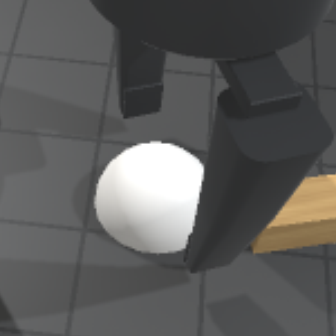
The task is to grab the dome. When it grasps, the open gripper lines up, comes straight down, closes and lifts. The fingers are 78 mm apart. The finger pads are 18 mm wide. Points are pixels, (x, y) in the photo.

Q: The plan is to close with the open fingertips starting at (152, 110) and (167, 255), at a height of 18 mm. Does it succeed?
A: No.
